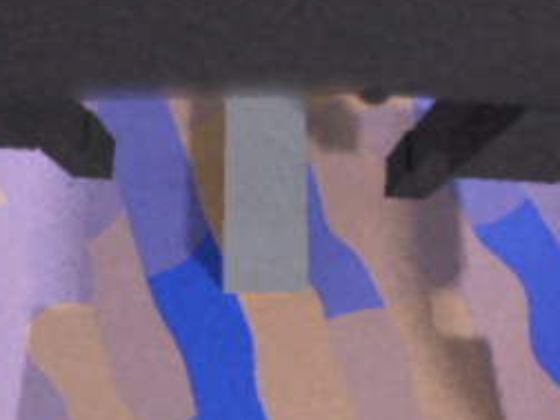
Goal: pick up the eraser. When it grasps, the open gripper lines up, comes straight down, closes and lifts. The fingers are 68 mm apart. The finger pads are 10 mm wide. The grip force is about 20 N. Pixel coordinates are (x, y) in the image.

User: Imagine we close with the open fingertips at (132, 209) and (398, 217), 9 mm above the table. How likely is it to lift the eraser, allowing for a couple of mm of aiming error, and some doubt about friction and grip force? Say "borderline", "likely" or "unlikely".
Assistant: borderline
